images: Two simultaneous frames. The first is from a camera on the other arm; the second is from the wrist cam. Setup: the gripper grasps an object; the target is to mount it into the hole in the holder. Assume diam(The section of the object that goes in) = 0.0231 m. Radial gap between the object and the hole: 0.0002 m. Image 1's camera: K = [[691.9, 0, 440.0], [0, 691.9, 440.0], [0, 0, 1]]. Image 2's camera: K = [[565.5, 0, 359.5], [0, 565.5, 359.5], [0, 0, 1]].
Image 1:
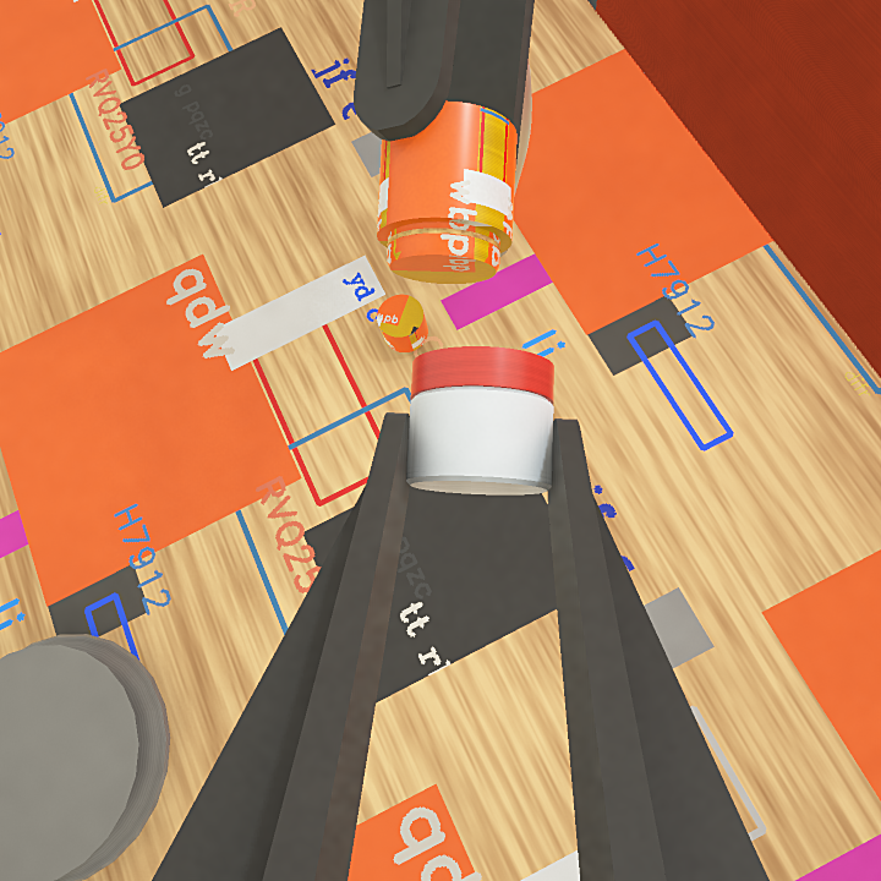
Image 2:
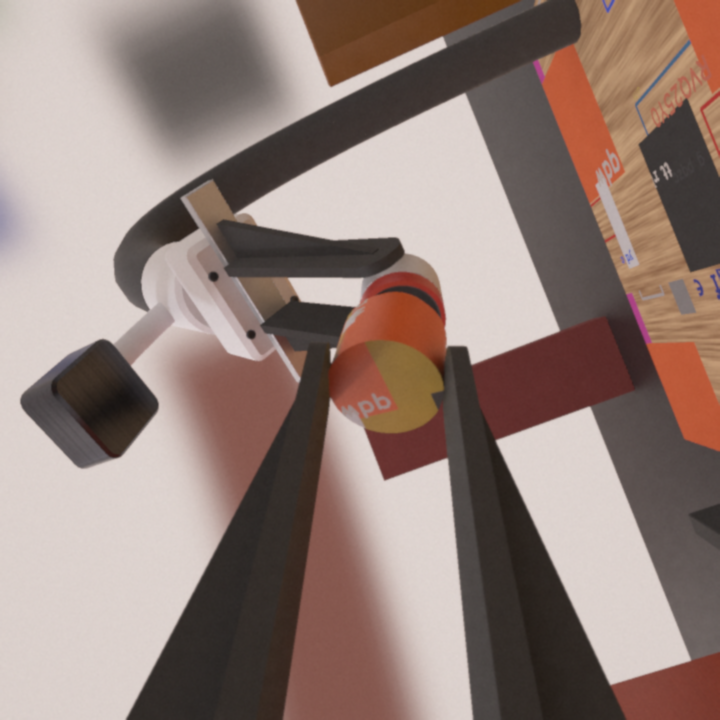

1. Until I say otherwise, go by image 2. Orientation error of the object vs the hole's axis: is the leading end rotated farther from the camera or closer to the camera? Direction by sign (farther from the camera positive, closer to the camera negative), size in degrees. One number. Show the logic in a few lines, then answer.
If it were straight, the object would be seen about 28° from end-on
It's seen about 32° from end-on
Its rear end leans 32 - 28 = 4° farther from the camera, so its leading end points closer to the camera
So: -4
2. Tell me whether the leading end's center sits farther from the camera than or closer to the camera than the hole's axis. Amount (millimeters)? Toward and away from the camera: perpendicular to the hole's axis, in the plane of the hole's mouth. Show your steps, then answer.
Image 2: leading end at [397, 327], hole at [401, 321]
Image 1: leading end at [442, 270], hole at [482, 367]
Let g be the gap along the axis, d the offset away from image 2's camera, and s the offset to the right in image 2
s ≈ -1.5 mm
In image 2 it looks 1.6 mm out along the axis: 0.46 g + 0.89 d + 0.01 s = 1.6
In image 1 it looks 19.5 mm out along the axis: 0.96 g + 0.1 d - 0.25 s = 19.5
Solving: g = 20.9 mm, d = -9.0 mm
So: 9.0 mm closer
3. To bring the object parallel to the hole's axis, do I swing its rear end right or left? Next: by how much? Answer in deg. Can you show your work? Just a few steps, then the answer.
Leading end at [397, 327]
20 mm back along its center line: [388, 369]
If it were straight, that would be at [398, 365]
The difference has a component of 9.8 px left
At about 4.05 px/mm, that's 9.8 / 4.05 = 2.4 mm
Its rear end leans asin(2.4 / 20) = 7° that way, so its leading end points right
So: 7° right
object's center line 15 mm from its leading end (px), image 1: [446, 198]
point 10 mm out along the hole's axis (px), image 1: [484, 318]
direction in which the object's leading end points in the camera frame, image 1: [-0.05, 1.00, -0.03]
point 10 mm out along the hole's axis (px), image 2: [402, 336]
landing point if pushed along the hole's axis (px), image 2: [396, 295]
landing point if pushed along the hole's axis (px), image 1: [438, 368]
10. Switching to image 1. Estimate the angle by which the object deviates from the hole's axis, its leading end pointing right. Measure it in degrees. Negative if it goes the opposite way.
0
